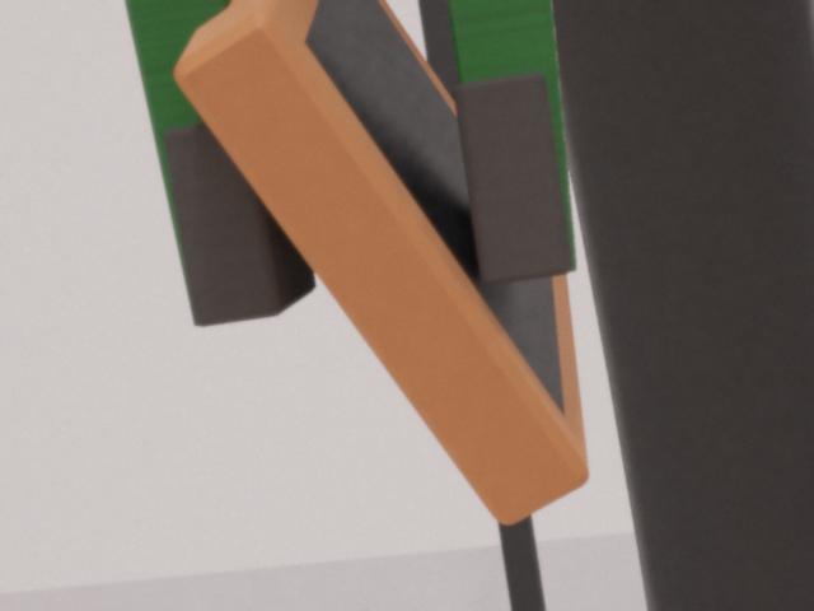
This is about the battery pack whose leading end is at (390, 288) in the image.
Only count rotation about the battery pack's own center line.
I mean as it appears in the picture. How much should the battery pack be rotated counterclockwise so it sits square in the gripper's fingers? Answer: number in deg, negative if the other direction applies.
-24
